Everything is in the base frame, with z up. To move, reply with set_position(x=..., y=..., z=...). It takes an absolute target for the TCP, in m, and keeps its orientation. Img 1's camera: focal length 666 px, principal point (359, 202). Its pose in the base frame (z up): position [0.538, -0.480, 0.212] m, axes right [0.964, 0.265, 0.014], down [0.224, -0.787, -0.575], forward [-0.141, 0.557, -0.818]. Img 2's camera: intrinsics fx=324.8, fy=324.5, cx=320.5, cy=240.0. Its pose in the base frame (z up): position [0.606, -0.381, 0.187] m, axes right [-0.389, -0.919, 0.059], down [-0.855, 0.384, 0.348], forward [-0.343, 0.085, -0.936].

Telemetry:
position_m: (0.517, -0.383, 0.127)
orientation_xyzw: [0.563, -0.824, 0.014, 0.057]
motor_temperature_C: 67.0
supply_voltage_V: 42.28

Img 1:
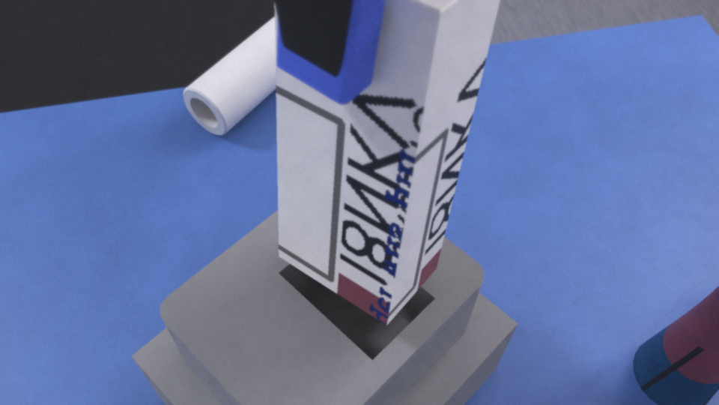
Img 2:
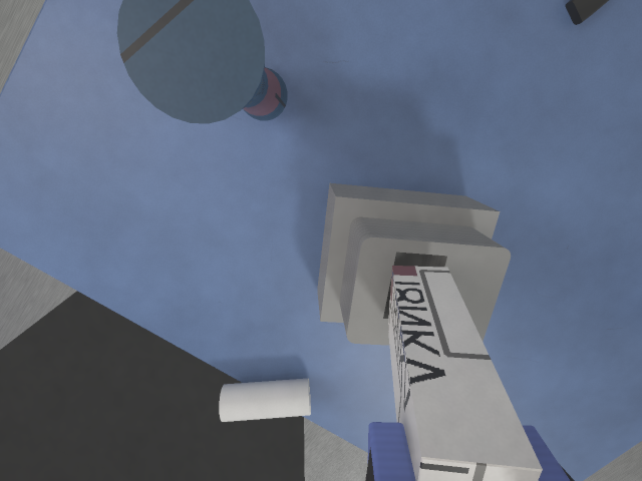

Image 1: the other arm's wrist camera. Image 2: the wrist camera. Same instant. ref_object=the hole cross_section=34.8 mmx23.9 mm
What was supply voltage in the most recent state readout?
42.28 V
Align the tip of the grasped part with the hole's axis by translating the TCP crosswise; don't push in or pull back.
set_position(x=0.517, y=-0.385, z=0.127)
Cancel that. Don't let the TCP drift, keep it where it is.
set_position(x=0.517, y=-0.383, z=0.127)
